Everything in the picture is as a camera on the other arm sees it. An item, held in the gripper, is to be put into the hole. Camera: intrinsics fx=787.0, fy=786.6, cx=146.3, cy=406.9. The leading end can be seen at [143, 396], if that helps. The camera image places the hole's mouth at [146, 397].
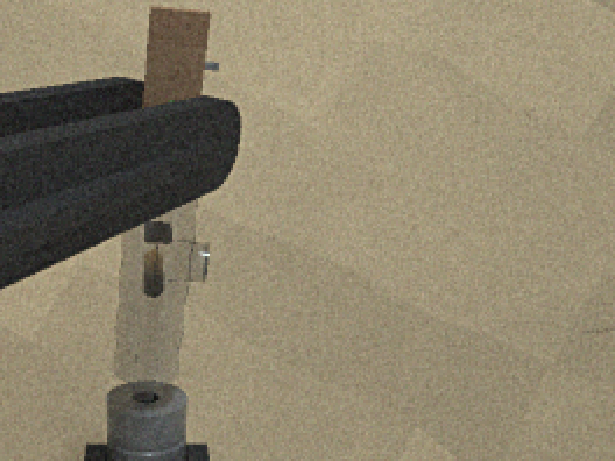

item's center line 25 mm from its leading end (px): [154, 280]
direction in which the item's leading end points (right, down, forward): [-0.08, 0.84, 0.54]
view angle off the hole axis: 64°
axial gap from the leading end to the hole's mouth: 0.9 mm
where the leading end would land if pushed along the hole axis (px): [143, 400]
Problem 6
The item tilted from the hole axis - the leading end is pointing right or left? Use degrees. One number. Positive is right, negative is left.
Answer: -5
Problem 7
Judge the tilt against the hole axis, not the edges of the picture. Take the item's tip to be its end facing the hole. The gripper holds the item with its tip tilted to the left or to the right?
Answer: The tip is tilted to the left.
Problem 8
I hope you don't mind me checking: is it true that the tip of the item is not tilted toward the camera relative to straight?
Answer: Yes
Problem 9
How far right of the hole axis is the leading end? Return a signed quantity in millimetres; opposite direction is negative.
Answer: -0.7
